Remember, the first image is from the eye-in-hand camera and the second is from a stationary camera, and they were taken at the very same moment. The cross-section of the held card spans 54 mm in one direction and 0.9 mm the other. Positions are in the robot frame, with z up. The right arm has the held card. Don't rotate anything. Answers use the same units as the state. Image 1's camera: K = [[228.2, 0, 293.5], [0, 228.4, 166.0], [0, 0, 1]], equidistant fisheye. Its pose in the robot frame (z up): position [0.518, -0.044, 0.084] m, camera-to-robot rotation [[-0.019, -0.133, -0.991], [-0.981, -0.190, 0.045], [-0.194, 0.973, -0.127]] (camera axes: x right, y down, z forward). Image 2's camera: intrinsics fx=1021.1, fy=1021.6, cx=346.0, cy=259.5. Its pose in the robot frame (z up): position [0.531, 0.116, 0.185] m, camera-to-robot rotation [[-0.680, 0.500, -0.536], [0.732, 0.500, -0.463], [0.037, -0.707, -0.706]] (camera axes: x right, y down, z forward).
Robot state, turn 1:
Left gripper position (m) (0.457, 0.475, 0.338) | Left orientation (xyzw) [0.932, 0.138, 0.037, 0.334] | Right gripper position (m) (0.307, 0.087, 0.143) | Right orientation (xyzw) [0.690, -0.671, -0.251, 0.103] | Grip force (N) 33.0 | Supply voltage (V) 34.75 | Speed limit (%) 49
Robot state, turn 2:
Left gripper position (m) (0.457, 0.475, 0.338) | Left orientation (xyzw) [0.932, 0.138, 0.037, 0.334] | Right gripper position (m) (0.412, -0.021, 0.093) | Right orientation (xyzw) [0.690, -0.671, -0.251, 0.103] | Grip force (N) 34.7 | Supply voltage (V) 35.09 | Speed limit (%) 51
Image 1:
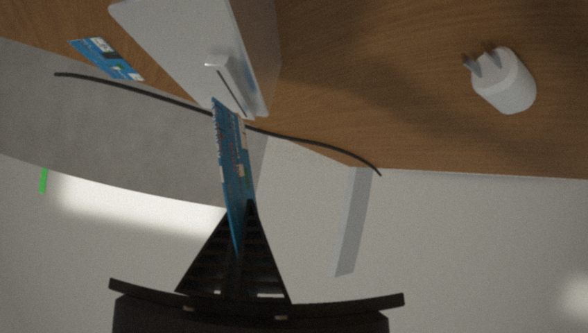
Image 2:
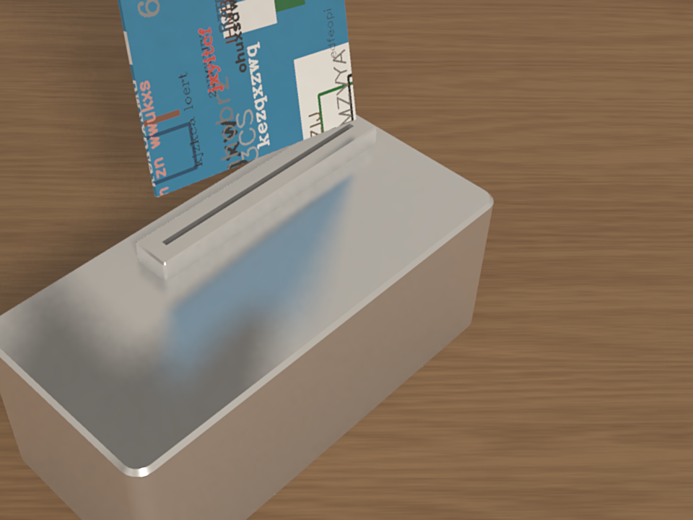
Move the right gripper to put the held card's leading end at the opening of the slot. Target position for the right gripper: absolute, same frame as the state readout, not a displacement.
(0.412, -0.021, 0.086)
